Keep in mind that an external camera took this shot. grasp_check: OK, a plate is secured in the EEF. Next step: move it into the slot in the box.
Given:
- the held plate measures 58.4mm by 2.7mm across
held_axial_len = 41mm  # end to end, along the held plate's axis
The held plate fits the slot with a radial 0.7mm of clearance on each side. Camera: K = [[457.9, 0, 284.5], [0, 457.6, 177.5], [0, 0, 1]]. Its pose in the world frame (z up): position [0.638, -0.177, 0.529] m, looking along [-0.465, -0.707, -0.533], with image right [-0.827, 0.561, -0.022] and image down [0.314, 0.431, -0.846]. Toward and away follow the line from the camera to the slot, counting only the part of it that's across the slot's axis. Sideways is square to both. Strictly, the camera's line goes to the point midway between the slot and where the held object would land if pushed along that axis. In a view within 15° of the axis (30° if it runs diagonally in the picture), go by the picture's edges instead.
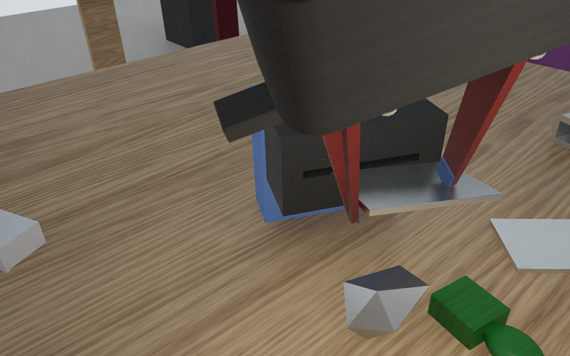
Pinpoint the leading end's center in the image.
(388, 169)

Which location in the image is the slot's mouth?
(362, 165)

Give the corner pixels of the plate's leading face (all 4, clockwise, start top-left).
(330, 172), (443, 161), (442, 166), (329, 177)

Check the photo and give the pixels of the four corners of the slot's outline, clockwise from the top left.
(303, 171), (419, 152), (418, 160), (303, 178)

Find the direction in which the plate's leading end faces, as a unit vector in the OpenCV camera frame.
[-0.27, -0.35, 0.90]

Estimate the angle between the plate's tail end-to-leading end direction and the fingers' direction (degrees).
51°

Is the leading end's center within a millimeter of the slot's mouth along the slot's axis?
No

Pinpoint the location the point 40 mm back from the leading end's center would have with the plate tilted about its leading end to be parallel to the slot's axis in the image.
(433, 218)

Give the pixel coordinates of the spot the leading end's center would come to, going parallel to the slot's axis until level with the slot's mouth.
(380, 160)

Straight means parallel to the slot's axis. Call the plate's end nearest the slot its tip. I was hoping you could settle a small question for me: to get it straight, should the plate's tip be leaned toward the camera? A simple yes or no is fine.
Yes

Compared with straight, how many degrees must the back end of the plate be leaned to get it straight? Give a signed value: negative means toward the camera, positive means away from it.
+7°

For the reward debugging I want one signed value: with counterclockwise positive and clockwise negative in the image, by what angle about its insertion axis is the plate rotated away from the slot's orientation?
-4°

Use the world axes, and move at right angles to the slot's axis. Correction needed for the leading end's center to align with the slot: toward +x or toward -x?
+x

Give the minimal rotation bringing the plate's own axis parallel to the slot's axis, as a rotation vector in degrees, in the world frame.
[-9, 3, -1]

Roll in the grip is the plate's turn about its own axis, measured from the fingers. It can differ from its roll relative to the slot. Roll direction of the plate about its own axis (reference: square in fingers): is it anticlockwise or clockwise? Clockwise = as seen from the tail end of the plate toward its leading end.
Clockwise

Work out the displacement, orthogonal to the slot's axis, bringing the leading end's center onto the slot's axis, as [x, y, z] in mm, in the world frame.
[8.6, -3.0, -1.4]

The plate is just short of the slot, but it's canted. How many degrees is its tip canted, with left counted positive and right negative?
+7°

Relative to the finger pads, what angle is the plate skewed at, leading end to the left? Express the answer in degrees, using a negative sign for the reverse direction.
7
